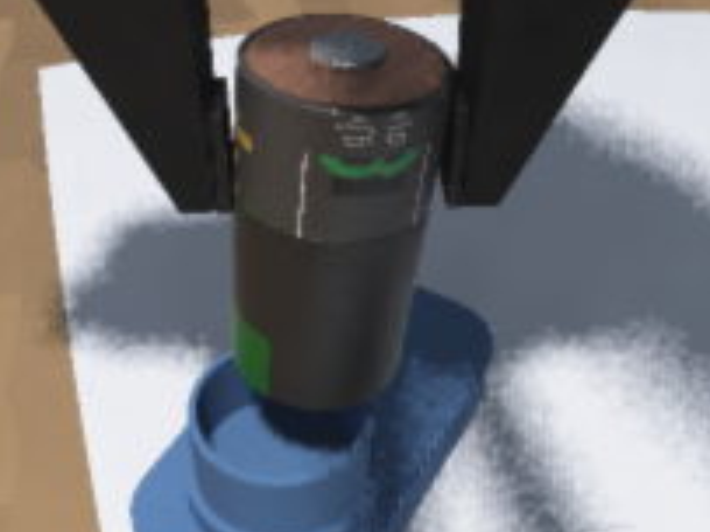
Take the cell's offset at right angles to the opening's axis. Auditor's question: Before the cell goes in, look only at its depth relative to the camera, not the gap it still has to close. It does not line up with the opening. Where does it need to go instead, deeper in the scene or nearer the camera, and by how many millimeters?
Nearer the camera, 6 mm
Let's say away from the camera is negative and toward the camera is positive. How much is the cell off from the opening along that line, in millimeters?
-6 mm
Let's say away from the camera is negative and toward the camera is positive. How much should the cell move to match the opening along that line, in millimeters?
+6 mm
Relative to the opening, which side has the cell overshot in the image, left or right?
Right
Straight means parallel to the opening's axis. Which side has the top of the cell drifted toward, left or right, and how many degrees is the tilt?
Right, 2.7°
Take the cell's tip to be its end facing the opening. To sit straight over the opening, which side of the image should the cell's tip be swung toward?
Right
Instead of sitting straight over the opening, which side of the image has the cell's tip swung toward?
Left
